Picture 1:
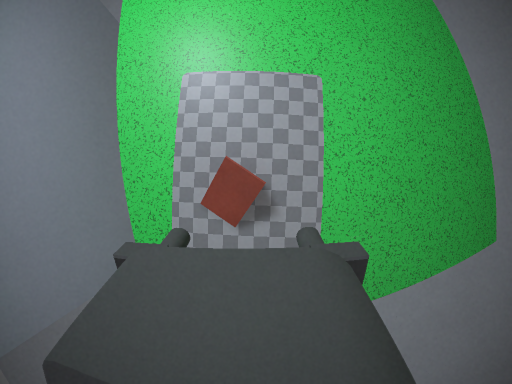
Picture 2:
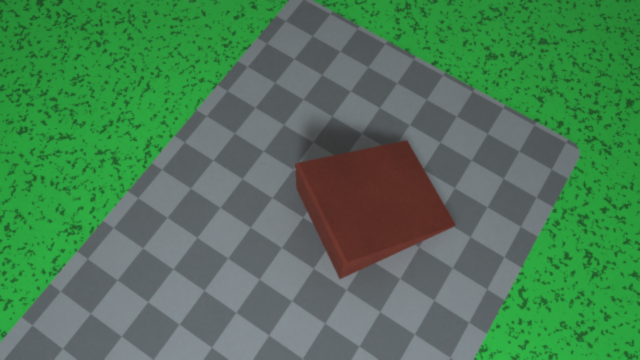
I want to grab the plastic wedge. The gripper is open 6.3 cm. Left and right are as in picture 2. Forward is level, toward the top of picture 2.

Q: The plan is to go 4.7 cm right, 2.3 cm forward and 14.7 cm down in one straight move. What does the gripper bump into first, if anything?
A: Nothing
